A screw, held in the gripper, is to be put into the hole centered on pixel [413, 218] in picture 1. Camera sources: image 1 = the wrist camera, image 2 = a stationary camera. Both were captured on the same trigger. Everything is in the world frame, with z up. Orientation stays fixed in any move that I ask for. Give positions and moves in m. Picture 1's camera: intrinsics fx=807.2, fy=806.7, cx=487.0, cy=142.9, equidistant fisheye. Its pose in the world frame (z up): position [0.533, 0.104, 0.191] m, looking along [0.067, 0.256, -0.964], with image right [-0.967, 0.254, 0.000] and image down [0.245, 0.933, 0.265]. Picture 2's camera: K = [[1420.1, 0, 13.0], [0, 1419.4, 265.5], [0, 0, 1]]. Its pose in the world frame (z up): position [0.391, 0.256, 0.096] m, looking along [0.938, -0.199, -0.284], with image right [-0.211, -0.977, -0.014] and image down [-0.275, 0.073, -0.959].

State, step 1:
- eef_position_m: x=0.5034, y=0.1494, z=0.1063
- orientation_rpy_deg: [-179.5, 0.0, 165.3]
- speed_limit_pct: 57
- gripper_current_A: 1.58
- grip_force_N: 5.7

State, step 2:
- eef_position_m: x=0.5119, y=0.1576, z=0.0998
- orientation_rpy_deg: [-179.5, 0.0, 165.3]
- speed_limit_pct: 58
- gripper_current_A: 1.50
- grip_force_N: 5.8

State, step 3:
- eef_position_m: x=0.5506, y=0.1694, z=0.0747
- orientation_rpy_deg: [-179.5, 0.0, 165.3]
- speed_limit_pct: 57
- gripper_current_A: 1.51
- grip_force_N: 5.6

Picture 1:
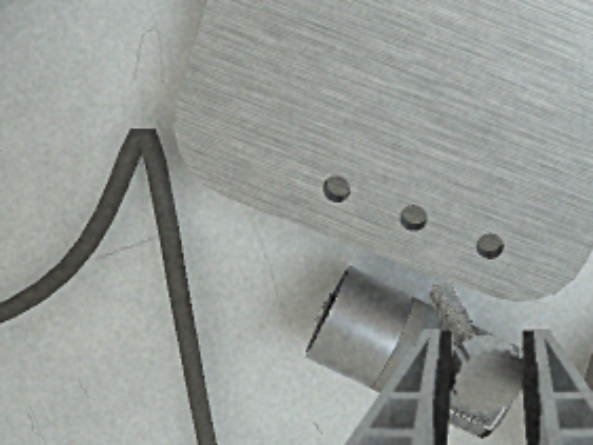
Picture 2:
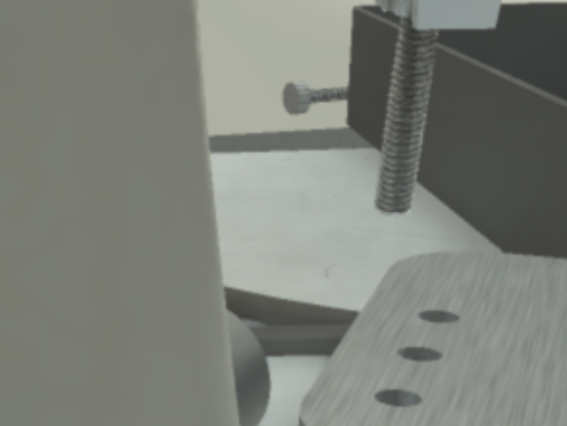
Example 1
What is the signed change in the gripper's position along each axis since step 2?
x=0.0387, y=0.0118, z=-0.0251
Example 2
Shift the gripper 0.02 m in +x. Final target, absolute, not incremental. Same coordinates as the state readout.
x=0.5706, y=0.1694, z=0.0747
